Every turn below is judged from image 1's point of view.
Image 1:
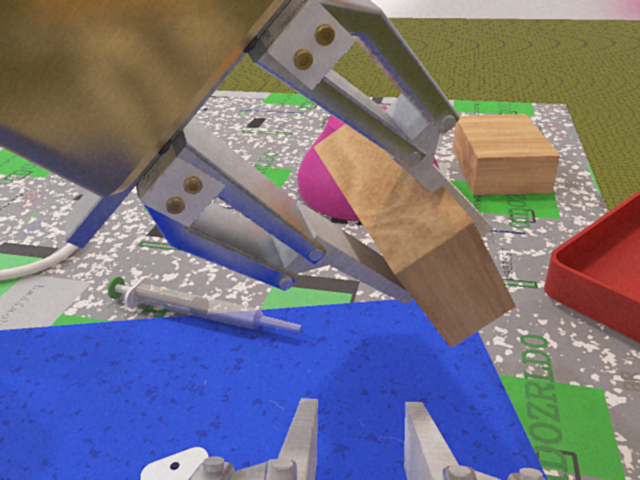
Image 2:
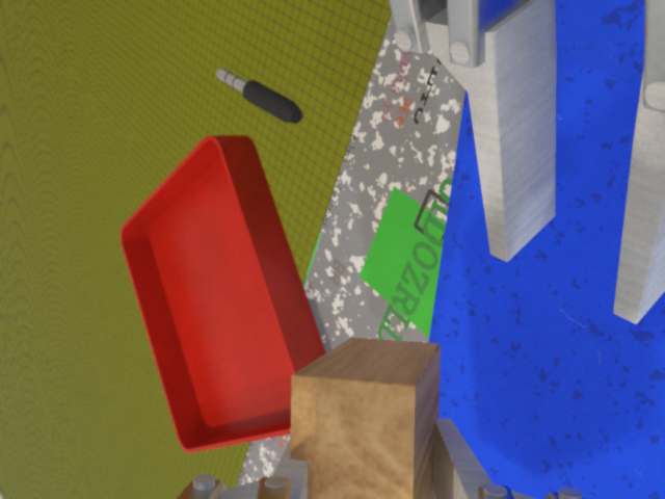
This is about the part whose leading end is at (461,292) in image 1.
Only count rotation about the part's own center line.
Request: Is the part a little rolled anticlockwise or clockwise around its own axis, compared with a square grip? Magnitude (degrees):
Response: Clockwise, 14°

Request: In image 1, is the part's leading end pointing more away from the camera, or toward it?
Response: Toward
